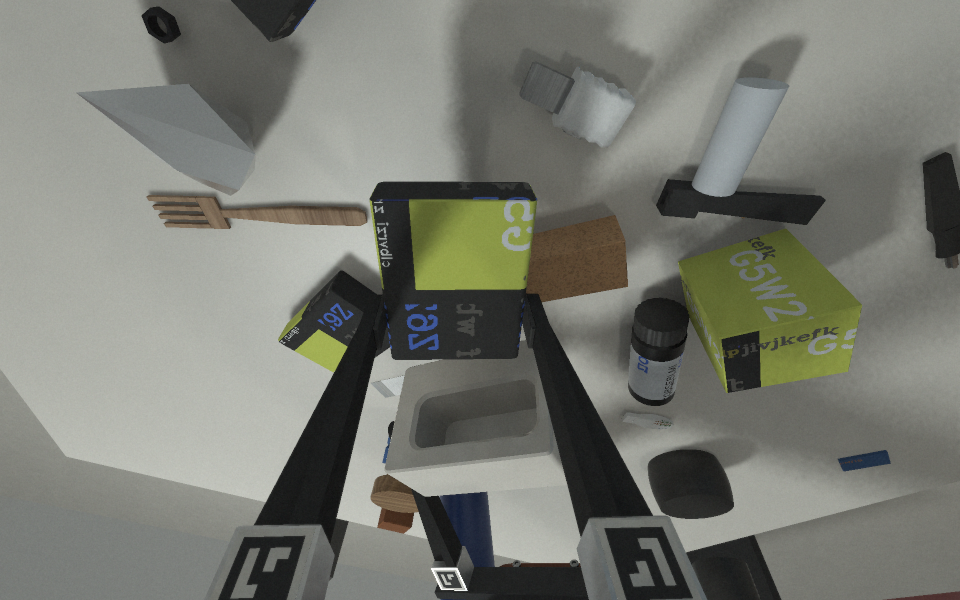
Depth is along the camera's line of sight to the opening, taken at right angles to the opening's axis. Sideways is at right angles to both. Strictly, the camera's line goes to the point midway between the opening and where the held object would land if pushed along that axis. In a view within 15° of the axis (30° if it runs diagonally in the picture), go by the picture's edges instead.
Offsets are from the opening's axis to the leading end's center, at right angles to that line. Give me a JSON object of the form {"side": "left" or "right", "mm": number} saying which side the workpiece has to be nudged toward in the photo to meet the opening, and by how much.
{"side": "left", "mm": 14.4}
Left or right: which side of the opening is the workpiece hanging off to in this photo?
right
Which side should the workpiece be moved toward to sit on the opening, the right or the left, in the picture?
left
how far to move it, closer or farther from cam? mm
closer, 11.3 mm
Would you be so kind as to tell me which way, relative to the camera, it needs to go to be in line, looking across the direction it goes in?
Toward the camera
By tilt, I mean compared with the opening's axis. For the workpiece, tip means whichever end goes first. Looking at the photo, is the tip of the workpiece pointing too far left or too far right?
It's pointing too far left.
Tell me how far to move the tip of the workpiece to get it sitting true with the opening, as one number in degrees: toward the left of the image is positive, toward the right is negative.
-28°
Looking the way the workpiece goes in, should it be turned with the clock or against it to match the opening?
With it
